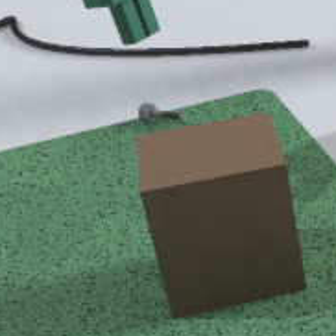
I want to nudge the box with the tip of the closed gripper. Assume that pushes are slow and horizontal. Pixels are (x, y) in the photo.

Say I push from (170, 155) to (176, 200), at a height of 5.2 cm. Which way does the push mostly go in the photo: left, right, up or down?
down

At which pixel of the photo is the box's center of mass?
(221, 212)

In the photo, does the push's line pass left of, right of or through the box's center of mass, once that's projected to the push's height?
Left of it

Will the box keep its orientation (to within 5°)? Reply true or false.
false
